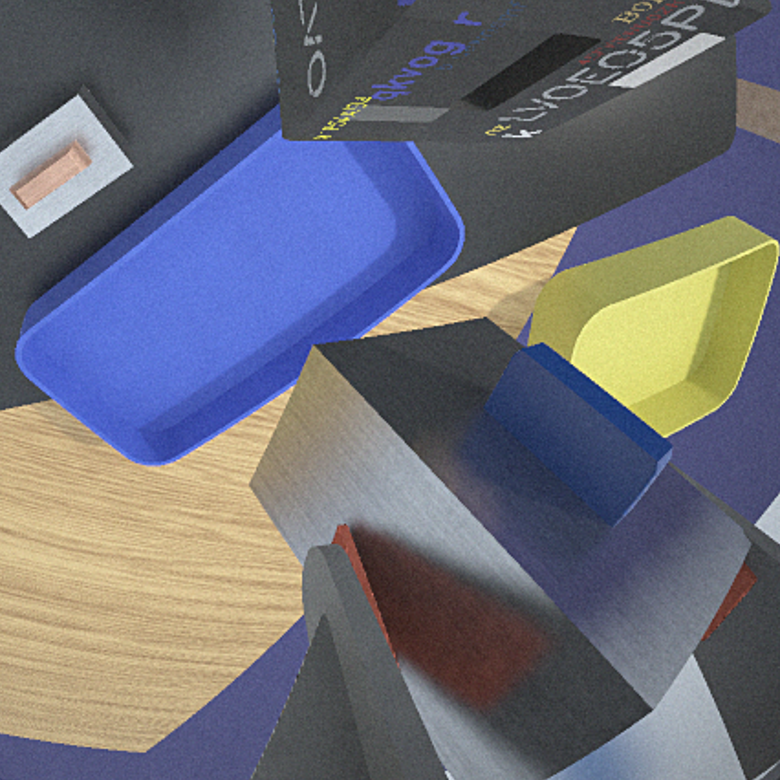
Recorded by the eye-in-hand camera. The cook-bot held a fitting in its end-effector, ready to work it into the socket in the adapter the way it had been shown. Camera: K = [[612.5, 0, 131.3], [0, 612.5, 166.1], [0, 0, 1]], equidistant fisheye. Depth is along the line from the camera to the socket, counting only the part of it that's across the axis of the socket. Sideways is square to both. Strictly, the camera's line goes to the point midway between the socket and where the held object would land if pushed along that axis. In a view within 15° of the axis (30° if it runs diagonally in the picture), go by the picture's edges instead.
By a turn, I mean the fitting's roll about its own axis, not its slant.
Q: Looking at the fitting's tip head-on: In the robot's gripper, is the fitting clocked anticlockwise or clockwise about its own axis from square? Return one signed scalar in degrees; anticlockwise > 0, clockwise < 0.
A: 20

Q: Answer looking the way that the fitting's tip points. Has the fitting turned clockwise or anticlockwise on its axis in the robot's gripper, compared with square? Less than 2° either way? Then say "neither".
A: Clockwise
